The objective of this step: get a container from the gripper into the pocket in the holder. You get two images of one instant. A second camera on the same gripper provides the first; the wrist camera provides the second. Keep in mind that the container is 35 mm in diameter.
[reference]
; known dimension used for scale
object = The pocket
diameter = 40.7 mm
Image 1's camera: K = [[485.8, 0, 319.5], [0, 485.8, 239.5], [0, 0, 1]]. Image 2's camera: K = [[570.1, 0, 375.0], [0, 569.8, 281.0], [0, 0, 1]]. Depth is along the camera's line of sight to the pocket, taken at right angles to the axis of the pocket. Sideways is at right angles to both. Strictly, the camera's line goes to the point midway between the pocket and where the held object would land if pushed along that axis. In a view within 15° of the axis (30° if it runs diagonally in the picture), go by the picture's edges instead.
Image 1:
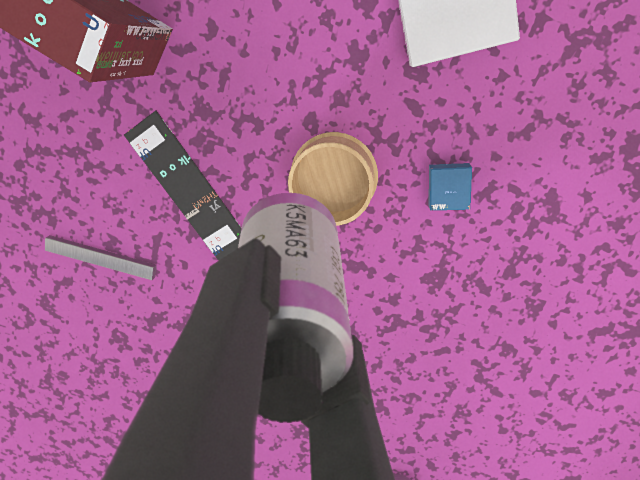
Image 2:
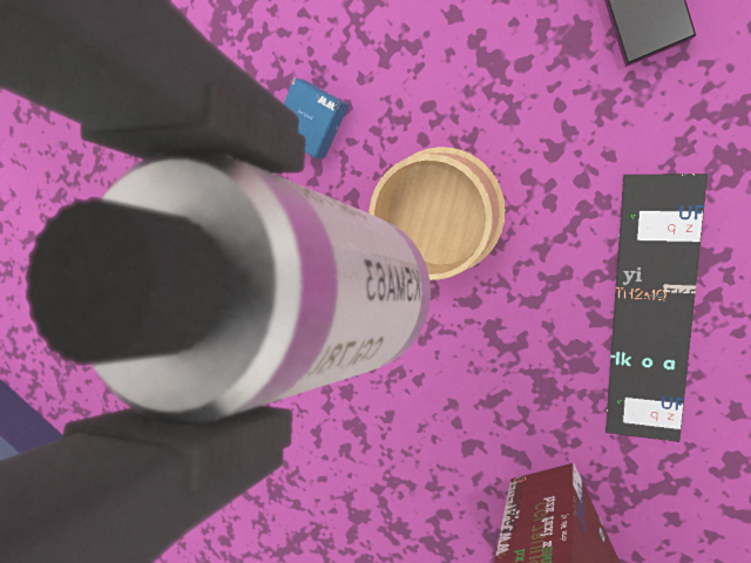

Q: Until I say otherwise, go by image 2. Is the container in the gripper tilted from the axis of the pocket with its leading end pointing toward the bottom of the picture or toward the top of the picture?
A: Down
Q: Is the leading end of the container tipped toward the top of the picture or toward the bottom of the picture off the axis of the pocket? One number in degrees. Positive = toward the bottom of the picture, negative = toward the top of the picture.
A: +13.6
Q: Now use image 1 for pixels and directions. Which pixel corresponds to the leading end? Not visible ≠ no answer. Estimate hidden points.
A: (289, 232)
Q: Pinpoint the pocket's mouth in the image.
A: (330, 185)
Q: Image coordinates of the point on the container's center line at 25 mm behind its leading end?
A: (288, 273)
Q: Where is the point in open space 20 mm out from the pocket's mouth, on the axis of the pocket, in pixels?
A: (325, 196)
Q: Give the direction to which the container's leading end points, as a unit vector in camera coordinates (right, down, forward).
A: [-0.04, -0.55, 0.83]
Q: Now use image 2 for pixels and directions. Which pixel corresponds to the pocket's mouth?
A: (428, 218)
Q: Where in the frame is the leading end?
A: (358, 292)
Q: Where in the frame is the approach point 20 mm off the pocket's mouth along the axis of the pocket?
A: (413, 226)
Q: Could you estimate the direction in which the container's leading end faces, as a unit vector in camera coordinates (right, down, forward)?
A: [0.35, 0.04, 0.94]
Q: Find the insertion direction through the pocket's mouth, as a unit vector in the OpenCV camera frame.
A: [0.33, -0.23, 0.92]
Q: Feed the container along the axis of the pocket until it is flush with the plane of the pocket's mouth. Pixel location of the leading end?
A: (437, 237)
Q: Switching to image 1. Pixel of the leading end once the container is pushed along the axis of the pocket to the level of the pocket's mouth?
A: (317, 178)
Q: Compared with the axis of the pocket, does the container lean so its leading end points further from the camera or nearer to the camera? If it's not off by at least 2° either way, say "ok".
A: Nearer
